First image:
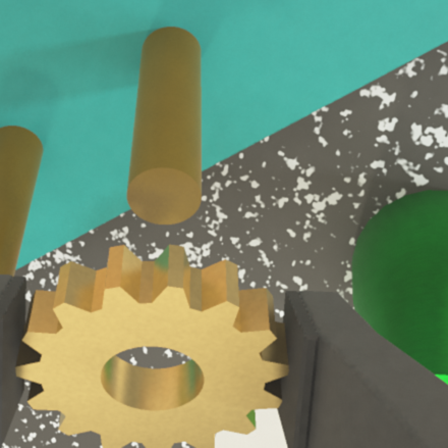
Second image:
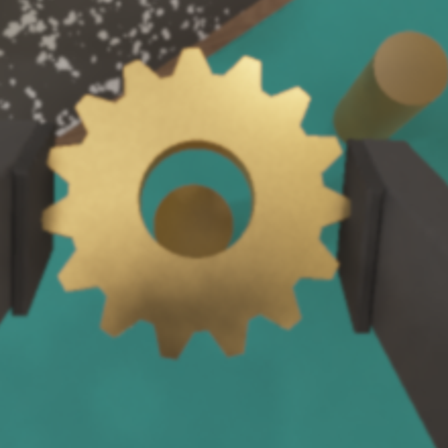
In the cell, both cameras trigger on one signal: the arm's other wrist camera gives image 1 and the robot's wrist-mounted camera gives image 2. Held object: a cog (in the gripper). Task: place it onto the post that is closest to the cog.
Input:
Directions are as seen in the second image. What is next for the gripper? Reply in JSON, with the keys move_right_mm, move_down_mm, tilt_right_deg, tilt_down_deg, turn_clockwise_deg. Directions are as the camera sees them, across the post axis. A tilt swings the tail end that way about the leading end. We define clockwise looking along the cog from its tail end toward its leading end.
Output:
{"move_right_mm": -0.4, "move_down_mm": 0.2, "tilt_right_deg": 0, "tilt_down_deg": 0, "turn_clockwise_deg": 0}
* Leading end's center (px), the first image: (154, 337)
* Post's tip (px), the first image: (164, 197)
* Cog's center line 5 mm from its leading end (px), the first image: (153, 365)
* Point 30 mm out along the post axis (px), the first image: (157, 332)
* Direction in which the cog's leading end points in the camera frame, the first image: [0.02, -0.65, 0.76]
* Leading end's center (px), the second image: (196, 204)
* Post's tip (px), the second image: (193, 224)
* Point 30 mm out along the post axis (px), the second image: (193, 206)
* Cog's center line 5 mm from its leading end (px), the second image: (196, 200)
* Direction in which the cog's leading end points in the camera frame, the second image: [-0.03, 0.27, 0.96]
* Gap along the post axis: 3.1 cm
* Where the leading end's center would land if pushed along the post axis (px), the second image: (195, 223)
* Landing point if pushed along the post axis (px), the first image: (162, 197)
